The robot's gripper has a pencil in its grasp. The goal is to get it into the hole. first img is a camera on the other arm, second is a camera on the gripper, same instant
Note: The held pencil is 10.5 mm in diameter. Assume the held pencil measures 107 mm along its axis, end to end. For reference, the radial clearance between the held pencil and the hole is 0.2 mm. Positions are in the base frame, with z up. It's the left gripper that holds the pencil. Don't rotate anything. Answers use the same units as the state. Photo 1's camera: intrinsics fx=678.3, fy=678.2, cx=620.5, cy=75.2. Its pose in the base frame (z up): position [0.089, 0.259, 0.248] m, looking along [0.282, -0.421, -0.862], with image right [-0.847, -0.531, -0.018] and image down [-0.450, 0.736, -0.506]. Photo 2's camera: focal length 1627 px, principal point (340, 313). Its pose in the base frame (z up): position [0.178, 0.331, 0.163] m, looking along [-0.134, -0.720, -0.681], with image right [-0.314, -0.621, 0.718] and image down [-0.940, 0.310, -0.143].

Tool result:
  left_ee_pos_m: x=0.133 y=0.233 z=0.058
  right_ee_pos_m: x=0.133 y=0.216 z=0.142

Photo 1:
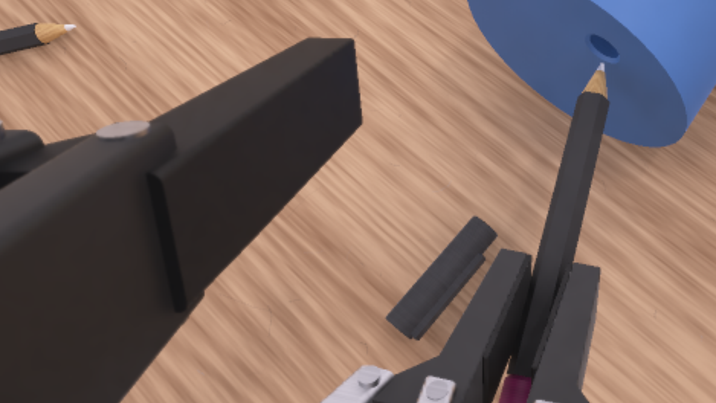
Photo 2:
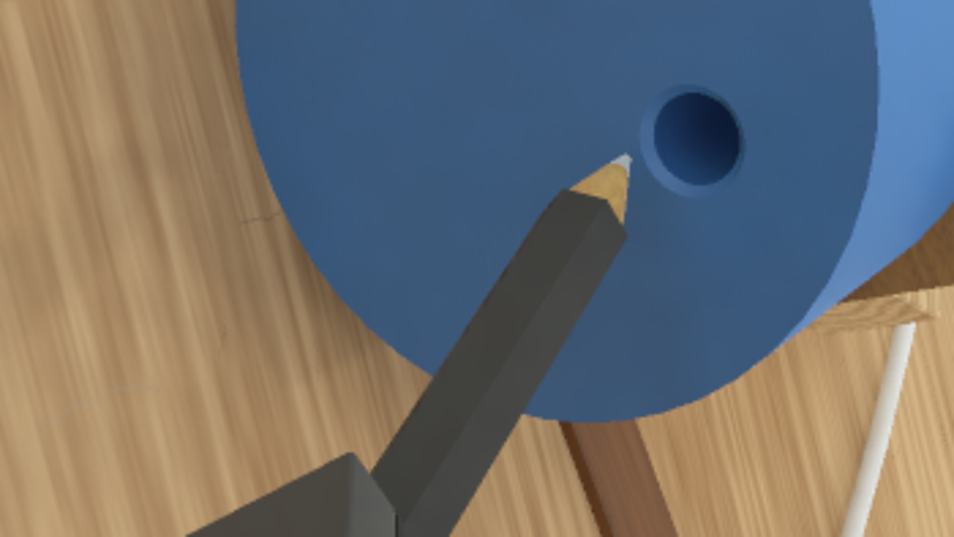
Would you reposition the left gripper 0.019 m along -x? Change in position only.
x=-0.019 y=0.000 z=0.000
